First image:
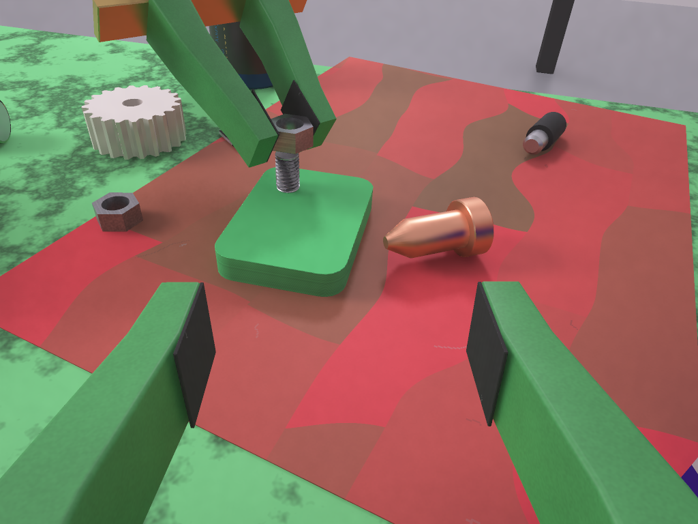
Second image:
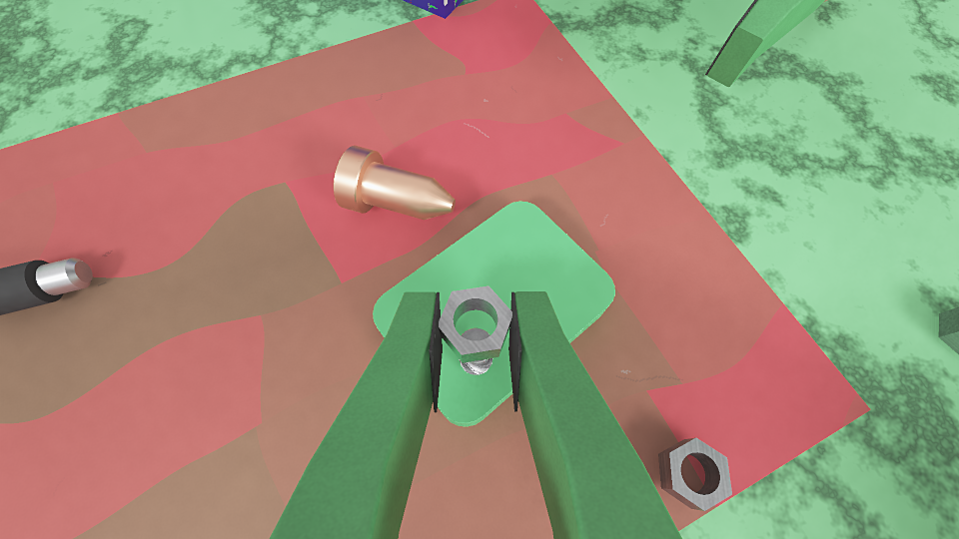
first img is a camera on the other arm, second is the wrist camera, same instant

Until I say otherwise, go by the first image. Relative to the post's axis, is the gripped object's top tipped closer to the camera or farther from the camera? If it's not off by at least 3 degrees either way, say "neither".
neither

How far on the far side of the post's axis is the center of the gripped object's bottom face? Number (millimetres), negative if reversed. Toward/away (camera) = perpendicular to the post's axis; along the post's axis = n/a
-2.6

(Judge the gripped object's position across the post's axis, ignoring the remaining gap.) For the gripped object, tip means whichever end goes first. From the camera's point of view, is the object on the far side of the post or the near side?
The near side

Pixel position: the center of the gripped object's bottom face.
(290,143)

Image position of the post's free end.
(287,153)

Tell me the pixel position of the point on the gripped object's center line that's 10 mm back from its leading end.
(289,123)

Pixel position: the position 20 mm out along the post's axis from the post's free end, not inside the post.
(285,113)

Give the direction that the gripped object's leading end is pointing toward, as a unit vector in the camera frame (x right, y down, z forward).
[-0.05, 0.78, 0.63]

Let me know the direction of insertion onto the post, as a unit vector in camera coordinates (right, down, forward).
[-0.05, 0.78, 0.63]

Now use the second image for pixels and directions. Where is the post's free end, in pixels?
(475,345)

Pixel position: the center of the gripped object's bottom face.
(475,329)

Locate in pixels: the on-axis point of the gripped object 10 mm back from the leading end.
(475,319)

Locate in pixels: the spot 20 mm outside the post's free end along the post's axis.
(475,326)

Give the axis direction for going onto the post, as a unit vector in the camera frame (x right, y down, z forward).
[-0.01, 0.41, 0.91]

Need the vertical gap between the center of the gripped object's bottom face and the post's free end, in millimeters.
6.3 mm

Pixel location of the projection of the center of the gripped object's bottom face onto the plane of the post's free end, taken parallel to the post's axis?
(475,335)

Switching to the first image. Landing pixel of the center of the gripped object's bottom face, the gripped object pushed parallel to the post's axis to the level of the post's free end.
(290,155)

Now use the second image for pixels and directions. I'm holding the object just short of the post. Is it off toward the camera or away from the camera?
It's off away from the camera.
